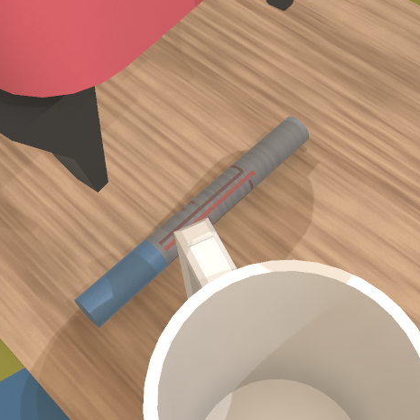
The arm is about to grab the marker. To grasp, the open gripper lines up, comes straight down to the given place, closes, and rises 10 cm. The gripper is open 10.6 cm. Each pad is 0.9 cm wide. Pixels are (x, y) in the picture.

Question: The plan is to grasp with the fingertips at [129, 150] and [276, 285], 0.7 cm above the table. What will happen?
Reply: It's held firmly, and lifts cleanly.
